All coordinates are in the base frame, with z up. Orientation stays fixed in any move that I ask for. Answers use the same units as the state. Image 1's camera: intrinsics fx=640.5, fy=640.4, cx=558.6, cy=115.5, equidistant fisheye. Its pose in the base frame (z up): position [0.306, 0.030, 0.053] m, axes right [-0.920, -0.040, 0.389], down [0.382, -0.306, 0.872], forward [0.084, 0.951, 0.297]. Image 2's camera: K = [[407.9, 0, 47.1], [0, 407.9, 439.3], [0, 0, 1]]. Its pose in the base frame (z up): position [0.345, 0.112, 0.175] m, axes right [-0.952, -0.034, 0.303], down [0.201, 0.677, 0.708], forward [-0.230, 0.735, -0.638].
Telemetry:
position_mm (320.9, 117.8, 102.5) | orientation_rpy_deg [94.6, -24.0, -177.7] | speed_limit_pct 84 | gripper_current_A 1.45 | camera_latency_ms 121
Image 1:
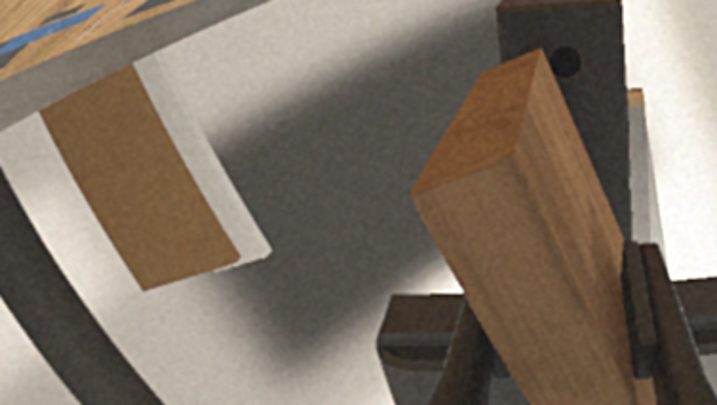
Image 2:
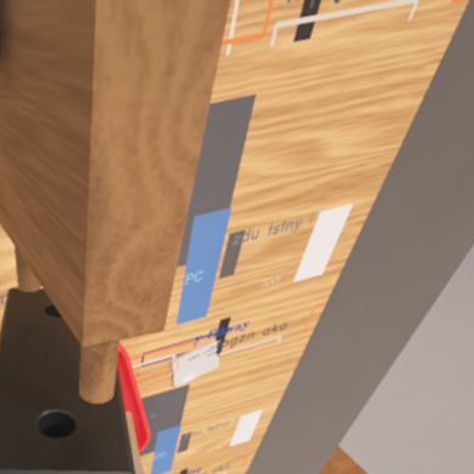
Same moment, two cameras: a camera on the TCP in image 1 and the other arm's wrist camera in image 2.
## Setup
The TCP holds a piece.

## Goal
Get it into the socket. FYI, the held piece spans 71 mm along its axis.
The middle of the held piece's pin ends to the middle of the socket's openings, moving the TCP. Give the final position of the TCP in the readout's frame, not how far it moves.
(320.7, 124.0, 102.6)

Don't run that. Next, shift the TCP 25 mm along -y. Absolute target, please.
(320.9, 92.8, 102.5)

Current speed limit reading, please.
84%
